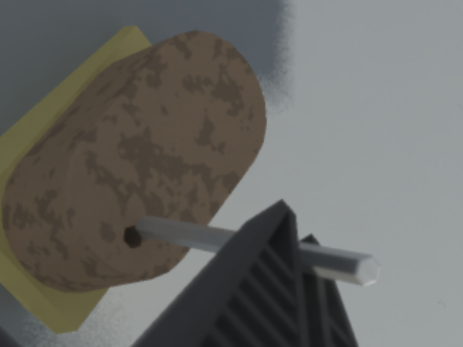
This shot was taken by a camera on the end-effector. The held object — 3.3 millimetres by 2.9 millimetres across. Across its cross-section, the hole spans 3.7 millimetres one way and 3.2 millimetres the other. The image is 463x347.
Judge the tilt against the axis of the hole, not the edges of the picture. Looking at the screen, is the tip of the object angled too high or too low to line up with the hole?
Too high

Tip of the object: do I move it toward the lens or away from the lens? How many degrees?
Toward the lens, 16°

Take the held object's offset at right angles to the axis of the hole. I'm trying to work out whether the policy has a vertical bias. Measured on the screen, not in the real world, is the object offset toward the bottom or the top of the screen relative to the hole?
Top

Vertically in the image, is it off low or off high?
High

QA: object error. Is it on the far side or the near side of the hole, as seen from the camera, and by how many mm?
Far side, 2 mm

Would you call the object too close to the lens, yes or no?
No

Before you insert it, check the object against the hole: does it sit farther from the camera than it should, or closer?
Farther
